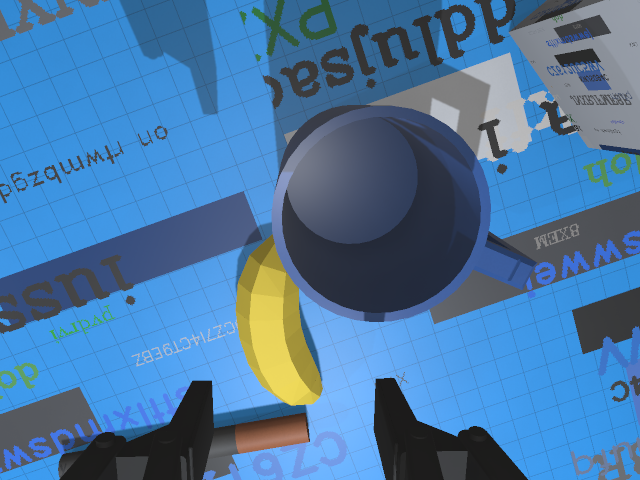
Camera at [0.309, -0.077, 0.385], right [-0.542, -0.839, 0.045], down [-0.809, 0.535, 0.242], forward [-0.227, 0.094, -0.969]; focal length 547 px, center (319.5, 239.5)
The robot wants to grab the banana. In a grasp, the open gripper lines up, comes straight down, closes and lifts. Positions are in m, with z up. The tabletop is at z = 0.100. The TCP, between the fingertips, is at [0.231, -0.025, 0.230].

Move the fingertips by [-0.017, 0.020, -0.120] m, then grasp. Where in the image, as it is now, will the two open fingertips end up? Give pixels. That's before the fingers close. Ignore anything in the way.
[232, 329] and [327, 328]

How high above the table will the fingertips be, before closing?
0.010 m

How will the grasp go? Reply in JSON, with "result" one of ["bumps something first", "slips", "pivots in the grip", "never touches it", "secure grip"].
{"result": "secure grip"}

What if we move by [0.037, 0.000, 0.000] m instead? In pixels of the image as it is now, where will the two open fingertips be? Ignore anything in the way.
[140, 315] and [311, 314]

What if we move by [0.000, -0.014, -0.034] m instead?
[257, 338] and [393, 337]
